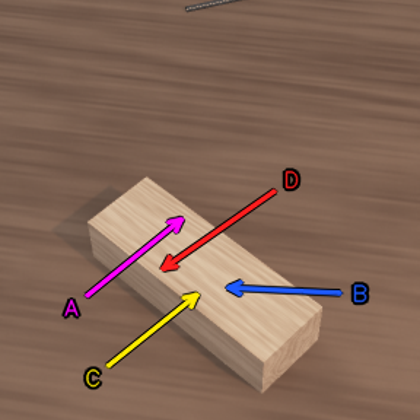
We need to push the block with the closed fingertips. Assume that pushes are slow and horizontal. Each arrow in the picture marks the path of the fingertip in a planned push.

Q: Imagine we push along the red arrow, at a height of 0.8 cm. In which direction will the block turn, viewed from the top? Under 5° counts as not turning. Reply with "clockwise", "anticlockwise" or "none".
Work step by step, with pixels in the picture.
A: The push goes from (274, 191) to (163, 268).
In the picture, it goes mostly left.
The center of mass is at (201, 280). Projected to the push's height, it's at (201, 286).
The push's line passes above the center of mass.
Pushing left, above the center of mass, turns it counterclockwise.
Answer: anticlockwise
